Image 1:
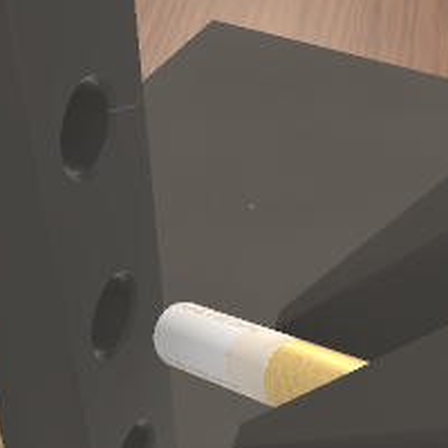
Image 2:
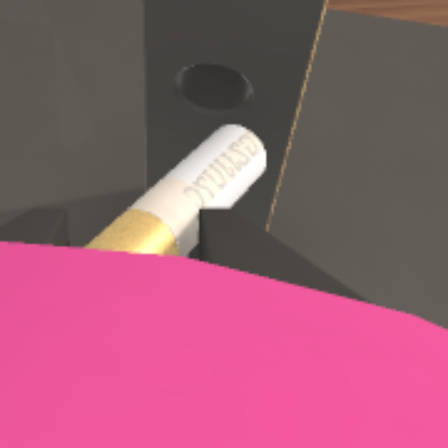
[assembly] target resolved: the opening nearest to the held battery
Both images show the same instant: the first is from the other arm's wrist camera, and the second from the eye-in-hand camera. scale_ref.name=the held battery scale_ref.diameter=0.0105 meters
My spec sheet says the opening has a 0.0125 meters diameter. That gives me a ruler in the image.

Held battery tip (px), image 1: (180, 333)
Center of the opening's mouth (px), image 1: (115, 316)
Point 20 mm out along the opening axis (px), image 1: (235, 351)
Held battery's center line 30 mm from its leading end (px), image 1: (302, 378)
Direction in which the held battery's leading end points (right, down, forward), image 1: [-0.72, -0.27, 0.65]
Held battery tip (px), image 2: (239, 151)
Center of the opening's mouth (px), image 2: (212, 91)
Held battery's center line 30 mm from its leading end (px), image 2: (138, 250)
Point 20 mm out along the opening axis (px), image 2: (194, 191)
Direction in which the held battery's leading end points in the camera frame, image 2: [0.54, -0.37, 0.76]
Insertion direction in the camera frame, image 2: [0.18, -0.75, 0.63]
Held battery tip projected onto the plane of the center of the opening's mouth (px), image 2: (244, 116)
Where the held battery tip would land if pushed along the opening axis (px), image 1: (138, 321)
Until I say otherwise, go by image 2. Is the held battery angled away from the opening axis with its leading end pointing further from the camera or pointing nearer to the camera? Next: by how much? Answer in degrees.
Further, 21°
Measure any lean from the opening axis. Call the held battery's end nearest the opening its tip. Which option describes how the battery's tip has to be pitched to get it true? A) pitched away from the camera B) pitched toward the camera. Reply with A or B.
B
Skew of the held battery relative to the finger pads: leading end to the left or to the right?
Right
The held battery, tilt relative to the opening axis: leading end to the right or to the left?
Right
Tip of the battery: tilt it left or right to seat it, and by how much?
Left by 24°
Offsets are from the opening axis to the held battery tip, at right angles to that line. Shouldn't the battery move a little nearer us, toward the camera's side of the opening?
Yes
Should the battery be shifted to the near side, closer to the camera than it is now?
Yes
